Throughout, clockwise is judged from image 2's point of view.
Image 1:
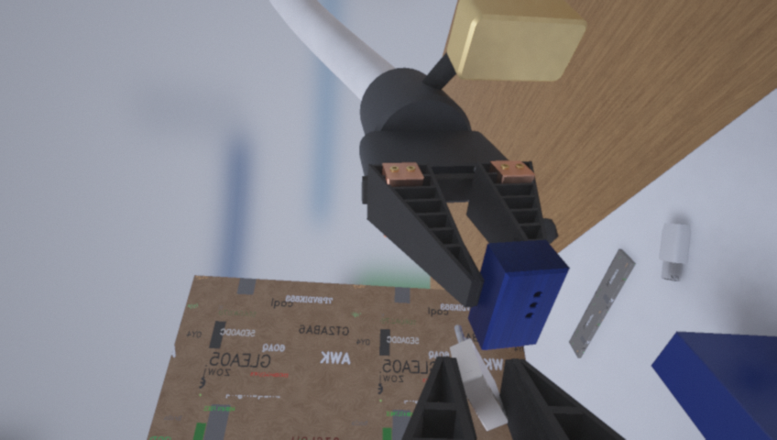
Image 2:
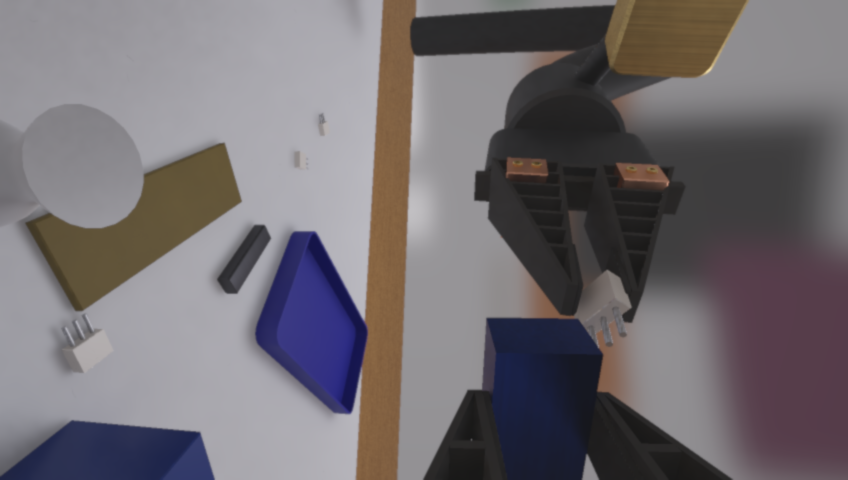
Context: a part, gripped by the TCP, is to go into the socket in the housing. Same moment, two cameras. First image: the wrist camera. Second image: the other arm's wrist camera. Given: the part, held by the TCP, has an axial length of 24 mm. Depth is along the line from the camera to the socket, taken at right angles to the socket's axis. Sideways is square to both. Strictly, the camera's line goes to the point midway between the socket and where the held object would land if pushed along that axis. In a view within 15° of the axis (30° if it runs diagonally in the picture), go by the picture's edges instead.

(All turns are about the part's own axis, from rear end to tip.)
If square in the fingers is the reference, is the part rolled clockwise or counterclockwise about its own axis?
Clockwise
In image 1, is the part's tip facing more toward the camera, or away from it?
Away
